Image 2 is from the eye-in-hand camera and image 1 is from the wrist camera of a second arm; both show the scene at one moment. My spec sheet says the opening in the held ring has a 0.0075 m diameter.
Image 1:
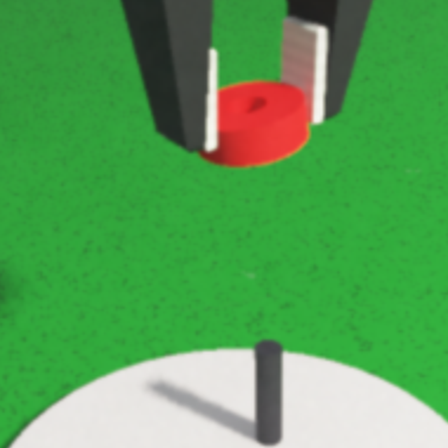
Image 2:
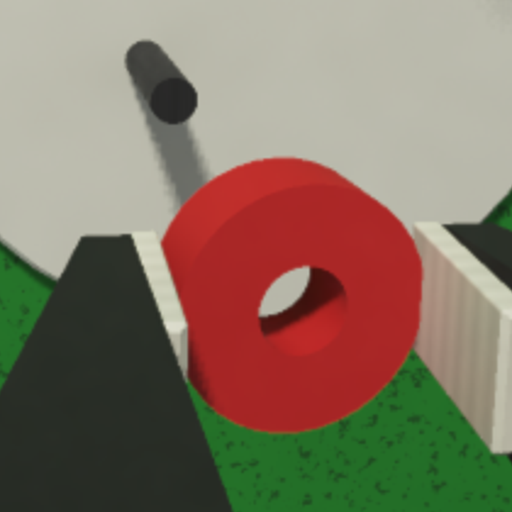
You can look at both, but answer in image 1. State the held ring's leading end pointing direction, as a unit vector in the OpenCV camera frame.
[0.18, 0.80, 0.58]
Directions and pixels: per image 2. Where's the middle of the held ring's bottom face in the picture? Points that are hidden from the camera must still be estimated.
(268, 274)
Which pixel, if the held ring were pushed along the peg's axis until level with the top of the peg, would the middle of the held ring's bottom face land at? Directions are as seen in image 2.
(176, 132)
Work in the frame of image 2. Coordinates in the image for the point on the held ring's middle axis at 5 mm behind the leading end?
(292, 299)
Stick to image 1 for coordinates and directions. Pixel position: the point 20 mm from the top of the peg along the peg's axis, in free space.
(267, 263)
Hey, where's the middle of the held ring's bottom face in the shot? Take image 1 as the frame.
(252, 141)
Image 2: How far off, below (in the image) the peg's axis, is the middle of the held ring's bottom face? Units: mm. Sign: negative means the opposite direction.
4.1
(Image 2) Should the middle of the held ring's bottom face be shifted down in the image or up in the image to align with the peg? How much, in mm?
up, 4.1 mm
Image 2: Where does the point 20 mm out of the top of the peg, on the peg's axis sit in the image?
(206, 146)
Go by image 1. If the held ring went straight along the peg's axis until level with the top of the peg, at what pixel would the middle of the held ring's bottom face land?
(255, 339)
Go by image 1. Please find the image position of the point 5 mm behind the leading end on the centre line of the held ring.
(248, 116)
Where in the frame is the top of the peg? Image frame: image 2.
(174, 101)
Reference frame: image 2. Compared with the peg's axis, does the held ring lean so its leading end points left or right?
left
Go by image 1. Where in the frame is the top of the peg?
(268, 347)
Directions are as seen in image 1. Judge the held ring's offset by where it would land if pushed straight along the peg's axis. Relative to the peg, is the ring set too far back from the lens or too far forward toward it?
Too far back from the lens, 3.2 mm.
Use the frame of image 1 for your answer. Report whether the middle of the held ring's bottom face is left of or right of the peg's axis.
left
